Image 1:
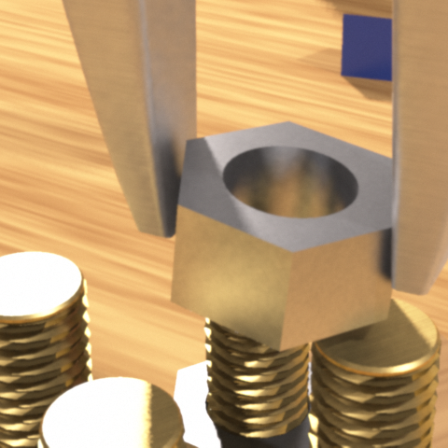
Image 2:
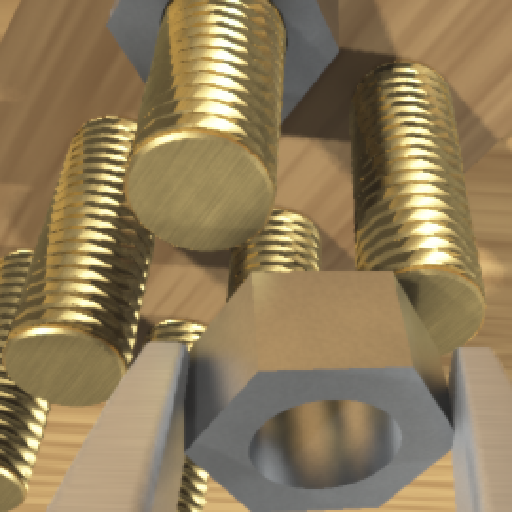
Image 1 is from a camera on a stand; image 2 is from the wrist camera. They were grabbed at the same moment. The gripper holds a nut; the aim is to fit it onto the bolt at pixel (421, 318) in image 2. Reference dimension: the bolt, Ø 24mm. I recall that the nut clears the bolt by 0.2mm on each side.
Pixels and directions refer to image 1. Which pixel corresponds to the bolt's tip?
(376,330)
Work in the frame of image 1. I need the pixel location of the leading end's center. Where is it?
(278,274)
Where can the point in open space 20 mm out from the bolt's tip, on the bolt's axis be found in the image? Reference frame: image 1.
(381,235)
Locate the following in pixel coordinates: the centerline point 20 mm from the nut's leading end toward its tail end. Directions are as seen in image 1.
(290,182)
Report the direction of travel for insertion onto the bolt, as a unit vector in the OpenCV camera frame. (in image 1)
[-0.01, 0.92, 0.40]
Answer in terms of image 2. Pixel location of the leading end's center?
(313,351)
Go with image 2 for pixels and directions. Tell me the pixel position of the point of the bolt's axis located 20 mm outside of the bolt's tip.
(430,407)
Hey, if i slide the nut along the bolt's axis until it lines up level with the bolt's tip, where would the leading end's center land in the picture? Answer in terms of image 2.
(314,322)
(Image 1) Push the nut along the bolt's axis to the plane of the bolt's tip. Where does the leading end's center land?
(278,306)
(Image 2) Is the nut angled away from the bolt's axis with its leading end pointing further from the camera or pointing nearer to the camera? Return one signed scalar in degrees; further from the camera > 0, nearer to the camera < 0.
-0.6
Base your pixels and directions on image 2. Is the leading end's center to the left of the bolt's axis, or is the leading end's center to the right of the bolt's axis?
Left
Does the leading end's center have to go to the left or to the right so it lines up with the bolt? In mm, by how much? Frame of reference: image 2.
Right, 19.3 mm
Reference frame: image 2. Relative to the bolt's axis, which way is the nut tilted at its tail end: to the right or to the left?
Right
